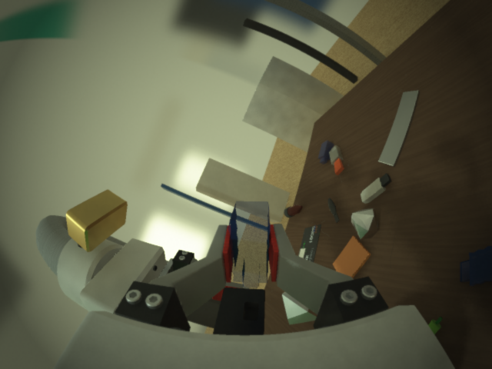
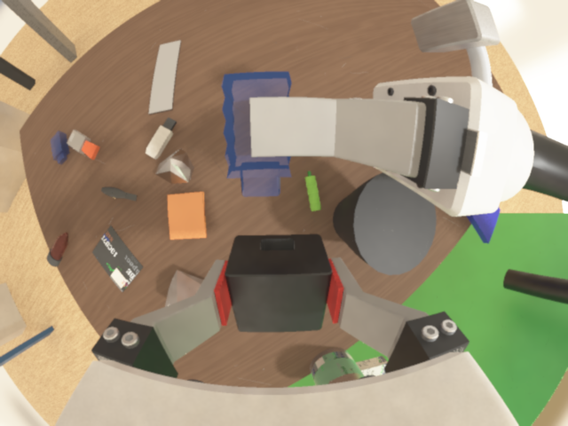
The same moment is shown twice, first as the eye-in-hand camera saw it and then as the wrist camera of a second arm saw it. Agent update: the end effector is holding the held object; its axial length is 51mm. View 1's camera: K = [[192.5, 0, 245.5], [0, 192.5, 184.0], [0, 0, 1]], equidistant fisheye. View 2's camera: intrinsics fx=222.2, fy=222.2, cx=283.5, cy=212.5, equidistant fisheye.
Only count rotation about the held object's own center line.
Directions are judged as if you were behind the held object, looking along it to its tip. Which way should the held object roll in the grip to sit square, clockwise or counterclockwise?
counterclockwise

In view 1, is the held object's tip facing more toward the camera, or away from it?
away

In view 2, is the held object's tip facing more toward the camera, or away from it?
away

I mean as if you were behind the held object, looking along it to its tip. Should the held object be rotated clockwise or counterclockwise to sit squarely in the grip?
counterclockwise
